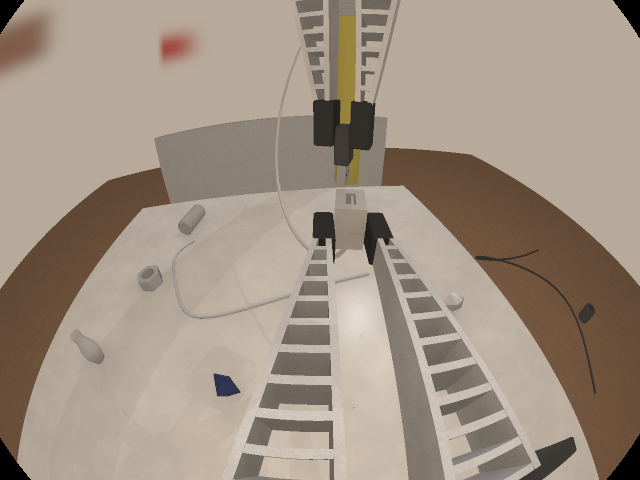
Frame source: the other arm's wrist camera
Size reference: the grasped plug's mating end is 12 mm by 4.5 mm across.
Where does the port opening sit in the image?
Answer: (350,198)
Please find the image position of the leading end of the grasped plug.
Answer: (342,182)
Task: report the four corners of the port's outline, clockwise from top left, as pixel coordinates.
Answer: (345,193), (355,193), (356,204), (345,203)
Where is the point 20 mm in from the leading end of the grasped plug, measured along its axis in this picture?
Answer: (344,147)
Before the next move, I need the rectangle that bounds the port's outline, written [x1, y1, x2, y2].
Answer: [345, 193, 356, 204]
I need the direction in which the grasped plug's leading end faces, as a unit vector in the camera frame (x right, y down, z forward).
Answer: [0.00, 0.82, 0.58]
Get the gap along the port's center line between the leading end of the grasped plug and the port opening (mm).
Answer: 3 mm
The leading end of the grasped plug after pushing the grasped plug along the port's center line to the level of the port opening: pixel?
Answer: (342,187)
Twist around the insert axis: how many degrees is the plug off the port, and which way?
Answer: 12°, clockwise
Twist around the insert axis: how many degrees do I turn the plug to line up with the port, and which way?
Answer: 12°, counterclockwise
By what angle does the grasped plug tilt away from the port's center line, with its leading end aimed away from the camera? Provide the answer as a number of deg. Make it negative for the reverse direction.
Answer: 0
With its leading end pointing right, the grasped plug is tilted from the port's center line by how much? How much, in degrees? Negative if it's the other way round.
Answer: 0
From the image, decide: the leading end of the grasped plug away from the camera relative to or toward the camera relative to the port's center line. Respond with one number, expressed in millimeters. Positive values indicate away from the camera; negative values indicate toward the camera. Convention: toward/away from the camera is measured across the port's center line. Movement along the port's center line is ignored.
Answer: +13
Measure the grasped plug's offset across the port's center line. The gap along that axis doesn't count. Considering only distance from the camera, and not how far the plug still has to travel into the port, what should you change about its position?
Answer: Move it closer to the camera
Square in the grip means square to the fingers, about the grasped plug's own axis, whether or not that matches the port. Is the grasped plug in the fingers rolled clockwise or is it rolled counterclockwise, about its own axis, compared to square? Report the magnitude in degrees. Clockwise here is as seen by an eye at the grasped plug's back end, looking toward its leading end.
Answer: 0 degrees
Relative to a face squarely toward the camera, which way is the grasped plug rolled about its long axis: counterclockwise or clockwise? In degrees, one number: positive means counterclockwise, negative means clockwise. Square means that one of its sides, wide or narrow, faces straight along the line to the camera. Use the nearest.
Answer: -11
